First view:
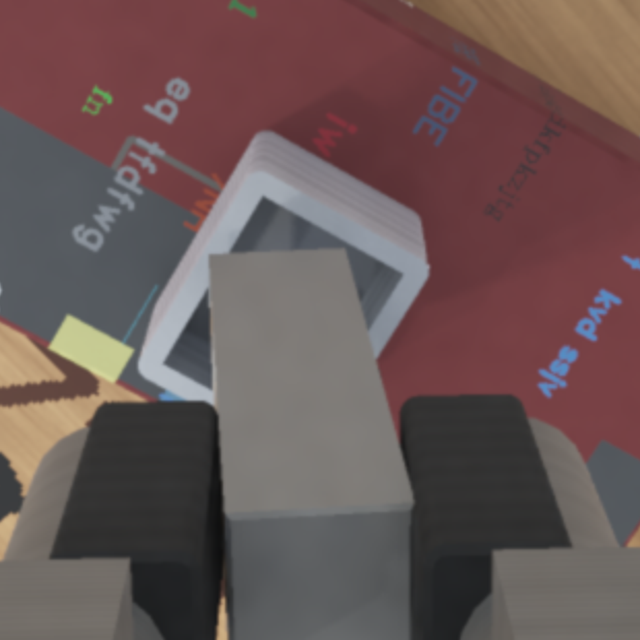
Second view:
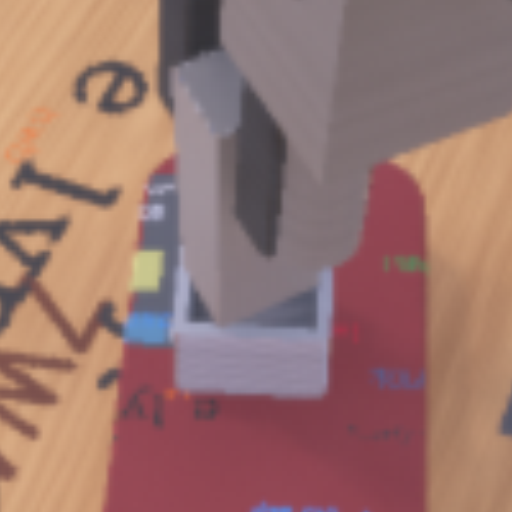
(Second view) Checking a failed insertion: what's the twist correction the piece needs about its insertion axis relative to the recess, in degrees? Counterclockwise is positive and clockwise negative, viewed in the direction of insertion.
-31.1°

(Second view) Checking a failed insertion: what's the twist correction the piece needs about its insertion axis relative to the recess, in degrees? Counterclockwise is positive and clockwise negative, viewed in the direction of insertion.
-31.1°

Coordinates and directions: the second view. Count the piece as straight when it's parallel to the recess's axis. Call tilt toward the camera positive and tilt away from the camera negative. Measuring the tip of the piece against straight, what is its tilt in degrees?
-5.9°
